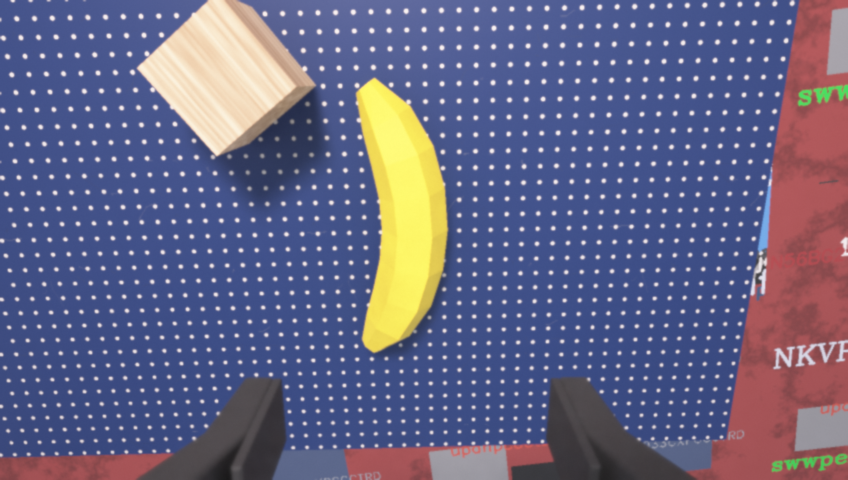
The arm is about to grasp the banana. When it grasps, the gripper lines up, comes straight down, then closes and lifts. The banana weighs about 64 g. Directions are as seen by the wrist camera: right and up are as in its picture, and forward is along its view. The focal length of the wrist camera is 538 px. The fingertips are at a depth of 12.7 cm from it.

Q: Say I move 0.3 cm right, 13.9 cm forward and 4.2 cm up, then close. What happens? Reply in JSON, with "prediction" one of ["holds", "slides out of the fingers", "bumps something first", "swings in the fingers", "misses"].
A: {"prediction": "holds"}
